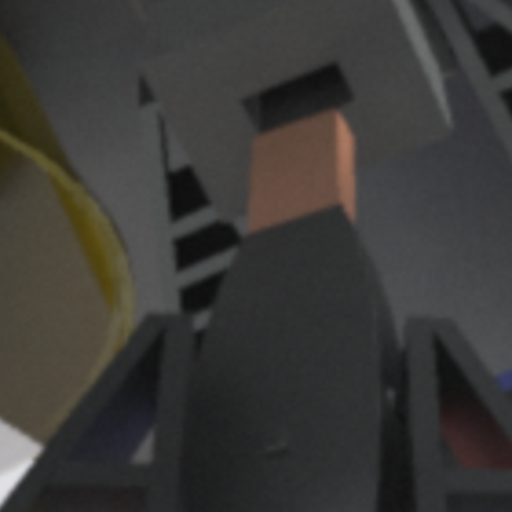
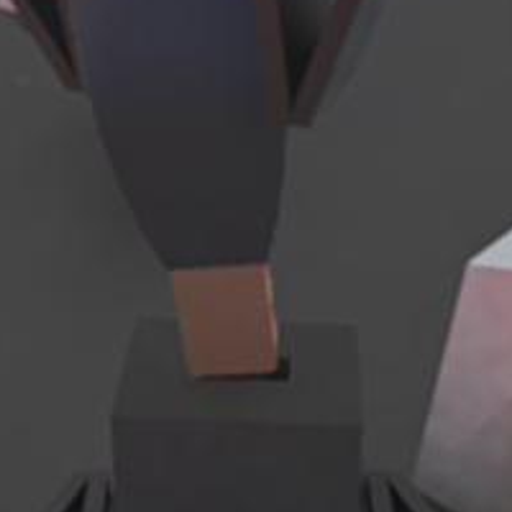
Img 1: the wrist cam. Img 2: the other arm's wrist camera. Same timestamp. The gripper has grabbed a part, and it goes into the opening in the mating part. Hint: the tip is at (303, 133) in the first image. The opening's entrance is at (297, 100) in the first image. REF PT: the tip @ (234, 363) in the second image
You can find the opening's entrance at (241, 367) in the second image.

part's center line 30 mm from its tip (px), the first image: (297, 406)
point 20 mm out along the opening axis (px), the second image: (243, 166)
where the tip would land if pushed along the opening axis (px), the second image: (234, 380)
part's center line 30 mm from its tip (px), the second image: (187, 64)
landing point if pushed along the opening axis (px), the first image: (302, 123)
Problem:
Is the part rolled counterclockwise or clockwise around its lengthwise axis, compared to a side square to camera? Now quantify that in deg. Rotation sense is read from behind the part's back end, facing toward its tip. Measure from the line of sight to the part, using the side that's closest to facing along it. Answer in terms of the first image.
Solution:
counterclockwise, 25°
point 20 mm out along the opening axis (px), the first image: (302, 220)
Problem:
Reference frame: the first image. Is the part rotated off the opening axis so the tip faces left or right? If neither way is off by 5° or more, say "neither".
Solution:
neither
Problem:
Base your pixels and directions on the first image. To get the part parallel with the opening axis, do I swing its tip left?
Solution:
yes
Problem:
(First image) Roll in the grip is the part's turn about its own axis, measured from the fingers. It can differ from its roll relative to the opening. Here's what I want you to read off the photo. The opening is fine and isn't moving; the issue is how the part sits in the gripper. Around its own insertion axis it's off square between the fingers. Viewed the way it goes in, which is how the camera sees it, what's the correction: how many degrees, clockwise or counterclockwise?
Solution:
25 degrees clockwise
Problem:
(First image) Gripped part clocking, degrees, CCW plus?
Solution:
+25°
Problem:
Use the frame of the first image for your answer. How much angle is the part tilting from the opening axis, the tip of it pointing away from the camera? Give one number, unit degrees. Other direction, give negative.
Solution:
-12
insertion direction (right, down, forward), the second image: [-0.01, 0.88, 0.47]
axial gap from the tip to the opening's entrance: 1.8 mm
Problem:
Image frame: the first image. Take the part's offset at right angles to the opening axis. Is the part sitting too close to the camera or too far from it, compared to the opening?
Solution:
Too far
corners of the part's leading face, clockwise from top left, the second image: (196, 356), (273, 351), (273, 371), (195, 376)
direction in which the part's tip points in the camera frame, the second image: [0.11, 0.78, 0.61]
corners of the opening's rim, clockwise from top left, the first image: (239, 99), (336, 60), (355, 100), (259, 138)
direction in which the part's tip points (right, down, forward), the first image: [0.01, -0.61, 0.80]
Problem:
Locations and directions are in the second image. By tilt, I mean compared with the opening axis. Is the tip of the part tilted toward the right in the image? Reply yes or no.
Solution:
yes
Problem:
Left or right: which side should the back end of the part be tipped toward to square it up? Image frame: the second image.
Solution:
Right
